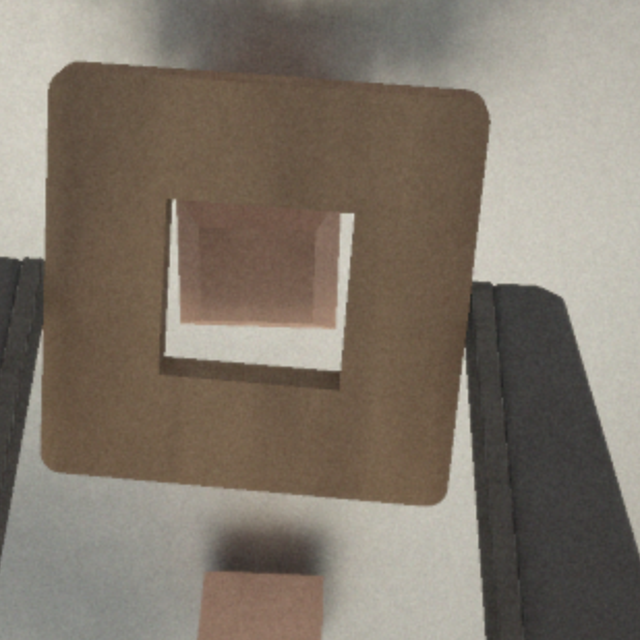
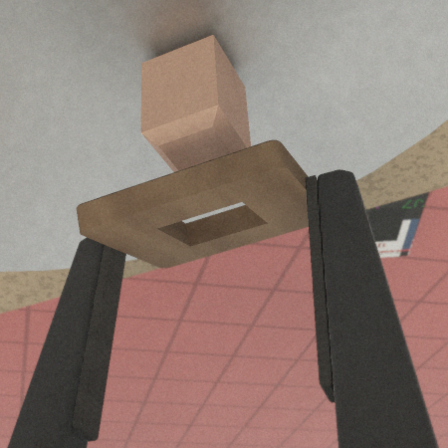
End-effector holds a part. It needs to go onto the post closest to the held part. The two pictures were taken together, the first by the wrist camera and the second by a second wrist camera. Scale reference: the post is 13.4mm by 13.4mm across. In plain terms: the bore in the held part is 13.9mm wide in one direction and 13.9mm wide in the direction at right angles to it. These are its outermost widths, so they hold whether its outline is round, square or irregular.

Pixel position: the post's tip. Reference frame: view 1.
[257, 276]
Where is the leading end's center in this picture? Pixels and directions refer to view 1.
[258, 279]
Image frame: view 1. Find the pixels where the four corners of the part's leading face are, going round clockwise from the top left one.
[59, 58], [488, 90], [443, 485], [50, 450]
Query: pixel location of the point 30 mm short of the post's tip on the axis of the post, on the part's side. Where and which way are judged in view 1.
[234, 537]
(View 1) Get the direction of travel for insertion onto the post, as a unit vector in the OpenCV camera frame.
[0.07, -0.60, 0.79]
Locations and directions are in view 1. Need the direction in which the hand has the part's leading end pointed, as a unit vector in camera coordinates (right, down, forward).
[0.09, -0.32, 0.94]
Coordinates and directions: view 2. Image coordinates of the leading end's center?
[209, 201]
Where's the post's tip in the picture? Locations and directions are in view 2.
[198, 153]
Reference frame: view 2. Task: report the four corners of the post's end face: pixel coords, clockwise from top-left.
[158, 145], [212, 126], [236, 161], [184, 178]
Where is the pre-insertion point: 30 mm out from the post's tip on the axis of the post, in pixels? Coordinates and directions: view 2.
[206, 322]
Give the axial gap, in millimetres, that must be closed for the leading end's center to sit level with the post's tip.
6.5 mm
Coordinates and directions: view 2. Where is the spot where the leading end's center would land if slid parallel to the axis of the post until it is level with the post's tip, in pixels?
[207, 169]
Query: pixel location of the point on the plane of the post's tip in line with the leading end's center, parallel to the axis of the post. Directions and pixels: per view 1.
[262, 233]
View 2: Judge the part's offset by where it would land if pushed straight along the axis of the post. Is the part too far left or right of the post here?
right
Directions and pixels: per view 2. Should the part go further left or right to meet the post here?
left
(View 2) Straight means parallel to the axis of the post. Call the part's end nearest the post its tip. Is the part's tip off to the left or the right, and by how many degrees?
The left, 8°
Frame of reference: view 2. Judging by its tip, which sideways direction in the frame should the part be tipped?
Right
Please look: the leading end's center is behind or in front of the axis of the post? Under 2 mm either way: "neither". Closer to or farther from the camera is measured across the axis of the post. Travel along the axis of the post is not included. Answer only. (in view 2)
Behind
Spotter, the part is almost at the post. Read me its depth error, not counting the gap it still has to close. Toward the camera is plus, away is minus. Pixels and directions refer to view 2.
-4.1 mm
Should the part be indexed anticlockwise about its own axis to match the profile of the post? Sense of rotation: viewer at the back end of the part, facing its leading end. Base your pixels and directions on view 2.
Yes
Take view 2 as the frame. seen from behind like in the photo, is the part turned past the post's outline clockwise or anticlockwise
clockwise
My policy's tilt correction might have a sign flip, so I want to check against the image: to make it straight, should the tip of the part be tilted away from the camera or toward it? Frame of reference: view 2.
The tip should be tilted away from the camera.
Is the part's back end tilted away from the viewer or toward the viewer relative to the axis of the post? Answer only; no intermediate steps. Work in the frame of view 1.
Toward
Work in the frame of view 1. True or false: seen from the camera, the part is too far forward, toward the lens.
True
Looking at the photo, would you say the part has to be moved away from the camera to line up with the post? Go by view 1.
Yes
